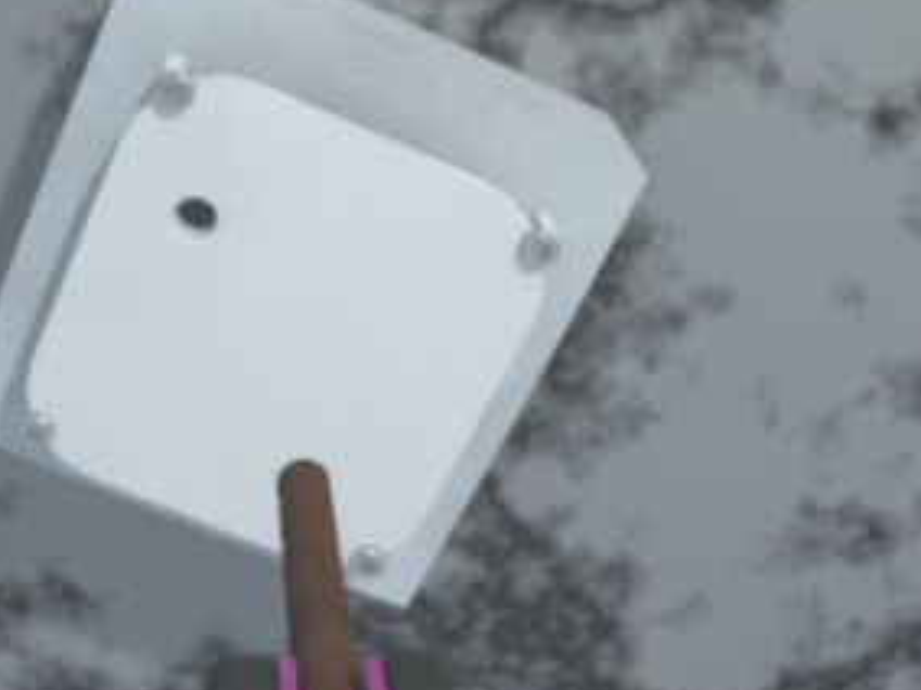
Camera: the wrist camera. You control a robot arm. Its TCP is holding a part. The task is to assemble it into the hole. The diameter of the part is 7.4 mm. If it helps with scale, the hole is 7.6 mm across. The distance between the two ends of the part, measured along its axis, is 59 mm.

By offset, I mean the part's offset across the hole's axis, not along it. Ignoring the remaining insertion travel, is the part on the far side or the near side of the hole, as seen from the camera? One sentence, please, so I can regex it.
It is on the far side.
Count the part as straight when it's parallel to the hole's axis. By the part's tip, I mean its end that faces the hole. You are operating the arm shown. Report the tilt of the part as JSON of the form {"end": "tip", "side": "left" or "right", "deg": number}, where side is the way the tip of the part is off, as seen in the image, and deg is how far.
{"end": "tip", "side": "left", "deg": 5.2}
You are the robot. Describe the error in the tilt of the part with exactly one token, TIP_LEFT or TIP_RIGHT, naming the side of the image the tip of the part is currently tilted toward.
TIP_LEFT
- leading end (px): (303, 482)
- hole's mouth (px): (194, 219)
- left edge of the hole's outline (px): (173, 215)
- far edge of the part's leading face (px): (298, 504)
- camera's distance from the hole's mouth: 24.2 cm
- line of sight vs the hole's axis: 20.4 degrees
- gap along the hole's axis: 60.8 mm
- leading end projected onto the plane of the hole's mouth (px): (315, 309)
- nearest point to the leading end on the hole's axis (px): (146, 371)
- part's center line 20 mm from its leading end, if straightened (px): (297, 562)
